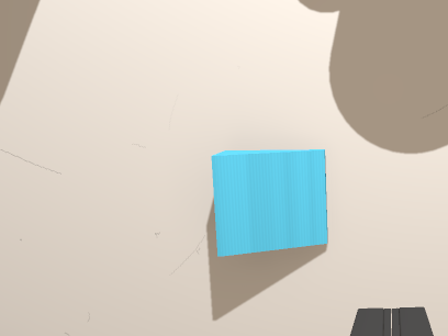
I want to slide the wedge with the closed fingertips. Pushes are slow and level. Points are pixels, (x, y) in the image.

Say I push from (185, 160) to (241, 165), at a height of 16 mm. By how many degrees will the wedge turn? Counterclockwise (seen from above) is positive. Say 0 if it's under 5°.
-28
